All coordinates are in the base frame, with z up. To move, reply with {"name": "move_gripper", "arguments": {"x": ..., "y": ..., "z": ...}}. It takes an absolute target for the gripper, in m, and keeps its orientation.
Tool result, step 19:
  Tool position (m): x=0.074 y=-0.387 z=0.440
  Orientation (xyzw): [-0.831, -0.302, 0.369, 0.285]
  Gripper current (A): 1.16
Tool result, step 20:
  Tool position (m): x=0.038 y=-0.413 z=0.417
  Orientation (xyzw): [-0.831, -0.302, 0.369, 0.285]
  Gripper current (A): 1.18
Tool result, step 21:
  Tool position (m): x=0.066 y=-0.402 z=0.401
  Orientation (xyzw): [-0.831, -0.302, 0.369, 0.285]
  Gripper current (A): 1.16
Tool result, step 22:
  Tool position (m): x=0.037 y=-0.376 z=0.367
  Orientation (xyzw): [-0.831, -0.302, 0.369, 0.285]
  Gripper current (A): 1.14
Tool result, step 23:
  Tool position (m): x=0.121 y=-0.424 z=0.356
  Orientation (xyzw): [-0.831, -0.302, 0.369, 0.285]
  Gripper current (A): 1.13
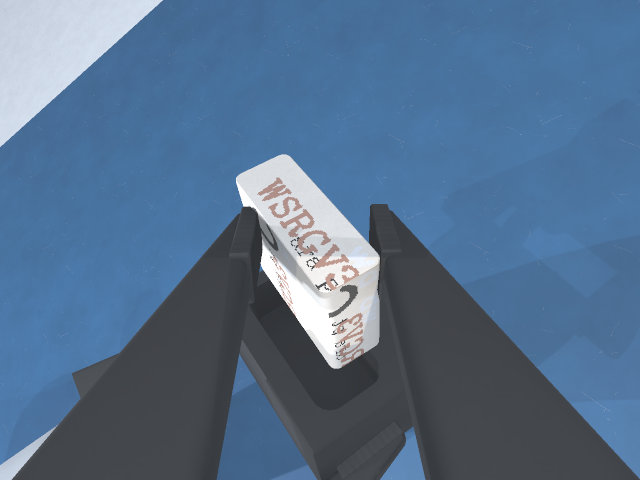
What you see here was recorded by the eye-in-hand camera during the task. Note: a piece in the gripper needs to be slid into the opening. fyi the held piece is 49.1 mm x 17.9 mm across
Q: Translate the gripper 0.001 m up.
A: {"name": "move_gripper", "arguments": {"x": 0.121, "y": -0.424, "z": 0.357}}
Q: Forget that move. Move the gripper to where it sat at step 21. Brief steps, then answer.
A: Now at x=0.121 y=-0.424 z=0.356
Move by x=-0.055 y=0.022 z=0.045
x: 0.121 - 0.055 = 0.066
y: -0.424 + 0.022 = -0.402
z: 0.356 + 0.045 = 0.401
Answer: {"name": "move_gripper", "arguments": {"x": 0.066, "y": -0.402, "z": 0.401}}
